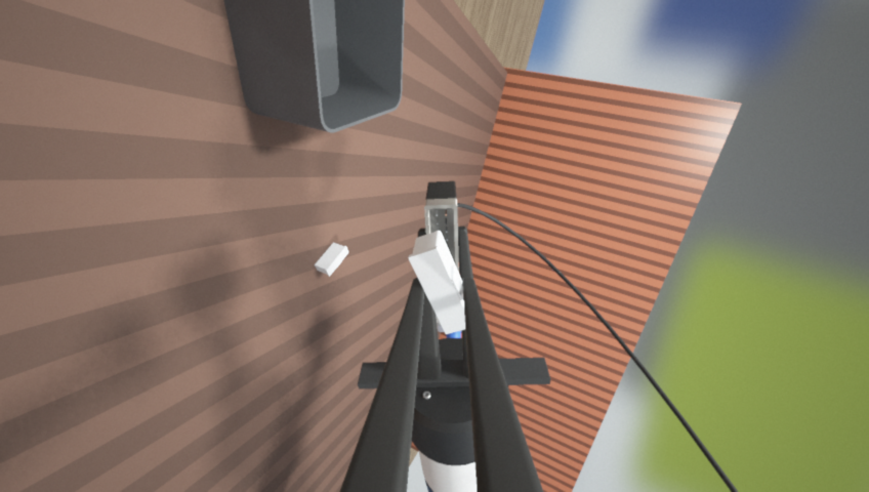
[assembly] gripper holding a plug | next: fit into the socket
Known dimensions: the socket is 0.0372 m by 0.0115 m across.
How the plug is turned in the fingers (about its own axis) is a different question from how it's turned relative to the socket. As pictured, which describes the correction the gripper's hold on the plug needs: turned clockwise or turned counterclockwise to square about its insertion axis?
It needs to be turned clockwise.
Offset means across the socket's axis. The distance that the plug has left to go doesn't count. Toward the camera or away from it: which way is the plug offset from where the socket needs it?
Away
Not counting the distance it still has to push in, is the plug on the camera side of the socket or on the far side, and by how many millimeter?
On the far side, 2.5 mm.
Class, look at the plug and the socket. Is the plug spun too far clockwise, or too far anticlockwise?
anticlockwise
